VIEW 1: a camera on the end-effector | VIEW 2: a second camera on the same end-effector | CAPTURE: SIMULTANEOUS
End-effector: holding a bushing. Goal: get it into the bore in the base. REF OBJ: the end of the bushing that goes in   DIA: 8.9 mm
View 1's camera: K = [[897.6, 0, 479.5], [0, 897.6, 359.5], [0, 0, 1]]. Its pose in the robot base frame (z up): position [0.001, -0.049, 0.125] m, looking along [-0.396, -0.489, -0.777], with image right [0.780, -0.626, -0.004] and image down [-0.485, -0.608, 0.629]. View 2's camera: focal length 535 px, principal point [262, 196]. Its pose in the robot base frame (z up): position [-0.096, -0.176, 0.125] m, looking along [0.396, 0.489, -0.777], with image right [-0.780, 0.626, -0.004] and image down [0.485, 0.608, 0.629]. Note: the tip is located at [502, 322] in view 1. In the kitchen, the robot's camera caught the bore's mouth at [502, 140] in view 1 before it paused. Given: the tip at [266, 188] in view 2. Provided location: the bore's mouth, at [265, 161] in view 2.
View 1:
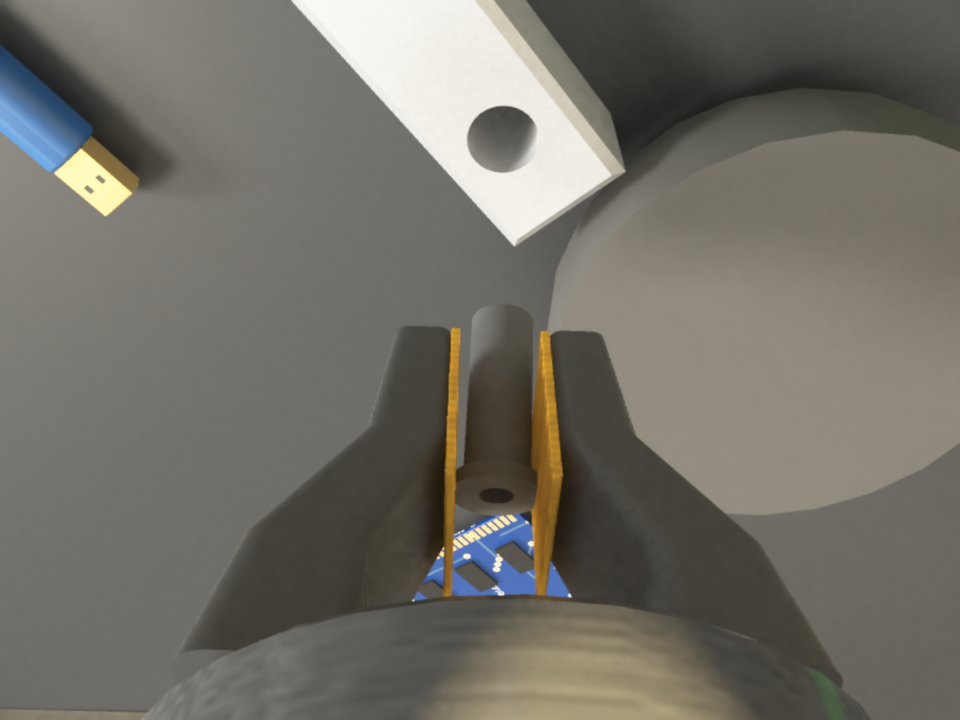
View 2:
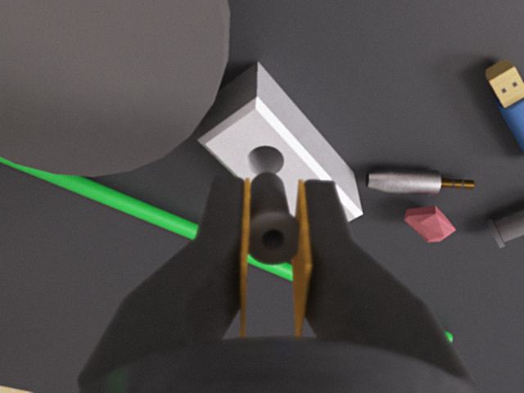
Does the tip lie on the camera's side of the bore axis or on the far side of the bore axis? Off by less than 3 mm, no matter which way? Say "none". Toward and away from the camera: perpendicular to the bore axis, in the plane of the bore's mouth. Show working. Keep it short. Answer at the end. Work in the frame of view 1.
View 1: tip at [502, 322], bore at [502, 140]
View 2: tip at [266, 188], bore at [265, 161]
Let g be the gap along the axis, d the offset away from view 1's camera, and s the offset to the right in view 1
s ≈ -0.9 mm
In view 1 it looks 25.6 mm out along the axis: 0.43 g + 0.9 d + 0.01 s = 25.6
In view 2 it looks 6.8 mm out along the axis: 0.58 g - 0.82 d + 0.03 s = 6.8
Solving: g = 31.0 mm, d = 13.6 mm
So: Far side

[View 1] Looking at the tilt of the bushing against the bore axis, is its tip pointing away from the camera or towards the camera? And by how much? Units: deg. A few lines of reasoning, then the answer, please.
If it were straight, the bushing would be seen about 37° from end-on
It's seen about 53° from end-on
Its rear end leans 53 - 37 = 16° away from the camera, so its tip points towards the camera
So: Towards, 16°

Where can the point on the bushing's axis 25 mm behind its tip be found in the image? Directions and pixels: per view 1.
[497, 477]

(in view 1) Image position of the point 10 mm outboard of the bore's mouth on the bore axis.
[504, 168]

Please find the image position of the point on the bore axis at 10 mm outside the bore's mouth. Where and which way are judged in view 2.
[265, 180]

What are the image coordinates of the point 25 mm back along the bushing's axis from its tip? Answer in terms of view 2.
[272, 233]

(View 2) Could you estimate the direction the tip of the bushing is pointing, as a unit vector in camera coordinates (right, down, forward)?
[-0.04, -0.38, 0.92]

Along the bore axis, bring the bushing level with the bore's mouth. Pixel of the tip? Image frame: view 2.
[266, 123]

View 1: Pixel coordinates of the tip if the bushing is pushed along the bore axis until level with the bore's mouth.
[499, 214]

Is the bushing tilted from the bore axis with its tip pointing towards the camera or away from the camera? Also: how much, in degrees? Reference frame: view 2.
Away, 17°
